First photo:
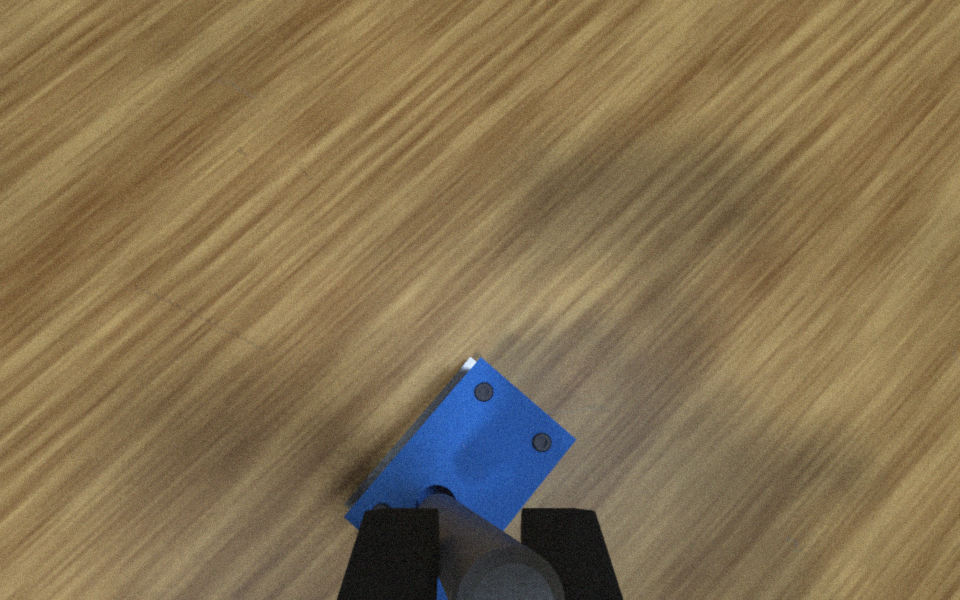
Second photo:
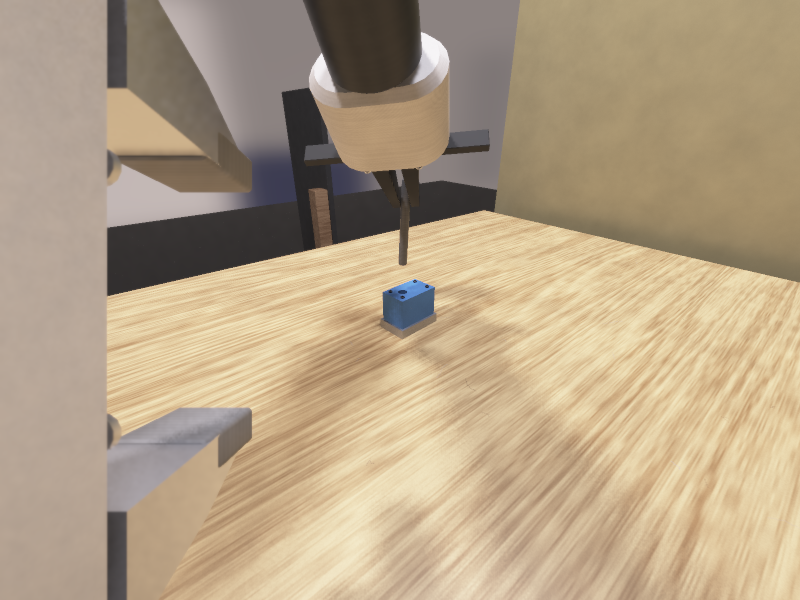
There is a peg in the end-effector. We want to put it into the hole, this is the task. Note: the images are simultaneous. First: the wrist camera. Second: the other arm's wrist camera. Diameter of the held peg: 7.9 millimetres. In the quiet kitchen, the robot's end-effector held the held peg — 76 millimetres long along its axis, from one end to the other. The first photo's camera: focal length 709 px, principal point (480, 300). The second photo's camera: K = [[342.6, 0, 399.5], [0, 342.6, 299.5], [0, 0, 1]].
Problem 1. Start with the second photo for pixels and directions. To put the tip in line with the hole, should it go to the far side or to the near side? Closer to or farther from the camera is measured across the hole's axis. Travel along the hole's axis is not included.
near side

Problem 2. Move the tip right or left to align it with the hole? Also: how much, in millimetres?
0.0 mm

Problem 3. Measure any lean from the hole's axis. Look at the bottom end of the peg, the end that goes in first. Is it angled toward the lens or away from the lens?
toward

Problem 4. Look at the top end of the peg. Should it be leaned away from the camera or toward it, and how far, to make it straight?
Toward the camera, 2 degrees
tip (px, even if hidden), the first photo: (438, 516)
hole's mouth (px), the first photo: (436, 506)
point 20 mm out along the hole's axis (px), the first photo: (438, 517)
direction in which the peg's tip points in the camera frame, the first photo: [-0.13, 0.21, 0.97]
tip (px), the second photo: (402, 264)
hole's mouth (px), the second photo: (402, 291)
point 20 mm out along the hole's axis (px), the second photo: (402, 272)
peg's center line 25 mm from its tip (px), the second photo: (403, 238)
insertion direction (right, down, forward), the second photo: [0.01, 0.88, 0.47]
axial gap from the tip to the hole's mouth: 27.7 mm
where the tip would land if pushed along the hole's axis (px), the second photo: (402, 291)
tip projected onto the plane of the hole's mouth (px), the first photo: (435, 501)

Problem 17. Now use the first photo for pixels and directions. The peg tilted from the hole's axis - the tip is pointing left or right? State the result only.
left
